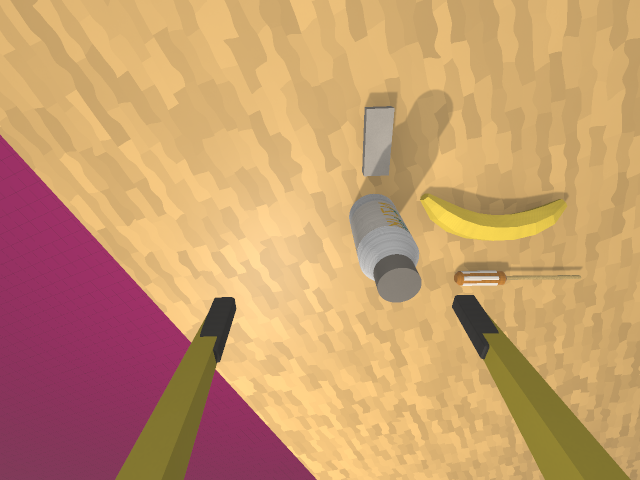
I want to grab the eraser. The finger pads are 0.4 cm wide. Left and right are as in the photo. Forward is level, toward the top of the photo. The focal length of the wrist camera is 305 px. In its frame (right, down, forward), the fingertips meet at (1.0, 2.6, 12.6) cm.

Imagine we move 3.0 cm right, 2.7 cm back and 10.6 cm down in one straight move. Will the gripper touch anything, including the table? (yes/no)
no

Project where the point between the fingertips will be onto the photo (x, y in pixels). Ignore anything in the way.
(370, 233)

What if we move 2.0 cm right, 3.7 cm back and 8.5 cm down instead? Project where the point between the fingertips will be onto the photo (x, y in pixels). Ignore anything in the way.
(360, 260)

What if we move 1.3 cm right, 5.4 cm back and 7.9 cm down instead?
(350, 284)

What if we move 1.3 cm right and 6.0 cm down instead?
(358, 232)

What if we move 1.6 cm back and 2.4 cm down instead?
(339, 293)
